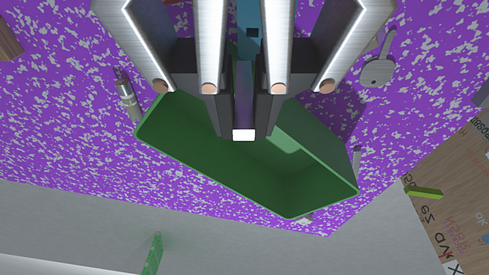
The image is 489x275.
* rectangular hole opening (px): [252, 32]
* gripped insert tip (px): [243, 65]
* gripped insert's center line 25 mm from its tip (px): [243, 87]
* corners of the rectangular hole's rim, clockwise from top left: [246, 27], [258, 28], [258, 37], [246, 36]
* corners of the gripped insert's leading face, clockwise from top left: [236, 60], [251, 60], [250, 69], [236, 69]
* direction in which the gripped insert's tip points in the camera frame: [0.00, -0.70, 0.72]
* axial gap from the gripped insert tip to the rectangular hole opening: 0.041 m
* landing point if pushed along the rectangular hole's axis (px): [248, 39]
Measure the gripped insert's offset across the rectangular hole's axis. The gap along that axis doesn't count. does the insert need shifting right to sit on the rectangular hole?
yes
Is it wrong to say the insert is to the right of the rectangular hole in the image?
Yes
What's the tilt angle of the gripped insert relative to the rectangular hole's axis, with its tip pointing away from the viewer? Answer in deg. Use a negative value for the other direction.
1.2
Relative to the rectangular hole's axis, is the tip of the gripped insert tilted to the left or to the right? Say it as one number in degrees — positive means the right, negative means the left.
-5.1
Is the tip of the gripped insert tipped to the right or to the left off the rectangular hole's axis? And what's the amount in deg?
5.1° left
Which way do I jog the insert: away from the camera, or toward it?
toward
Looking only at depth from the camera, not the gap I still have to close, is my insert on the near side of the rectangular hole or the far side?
It's on the far side.
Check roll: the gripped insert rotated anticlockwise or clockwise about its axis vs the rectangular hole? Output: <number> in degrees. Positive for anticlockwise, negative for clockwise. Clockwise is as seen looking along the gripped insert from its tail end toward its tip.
0.0
